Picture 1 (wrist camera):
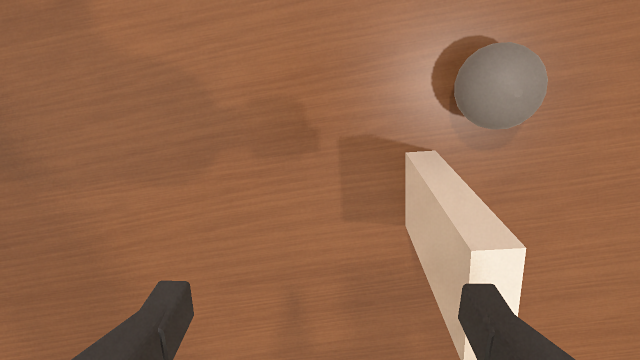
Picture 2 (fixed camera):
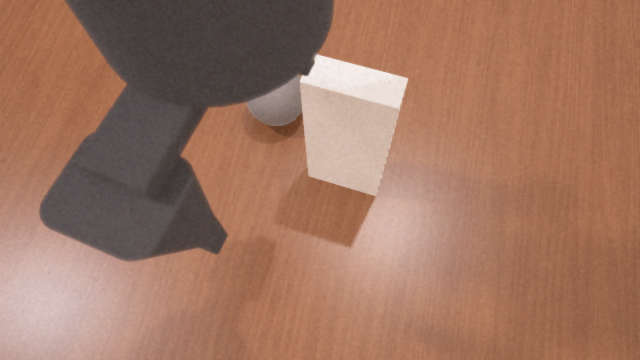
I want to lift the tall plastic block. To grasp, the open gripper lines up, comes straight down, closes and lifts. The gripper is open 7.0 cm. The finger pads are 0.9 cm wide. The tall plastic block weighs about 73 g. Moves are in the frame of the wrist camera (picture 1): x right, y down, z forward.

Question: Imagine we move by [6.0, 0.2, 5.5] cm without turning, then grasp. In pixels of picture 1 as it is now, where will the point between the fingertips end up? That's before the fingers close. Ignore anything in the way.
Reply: [472, 262]

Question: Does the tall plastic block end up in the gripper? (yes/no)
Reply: yes
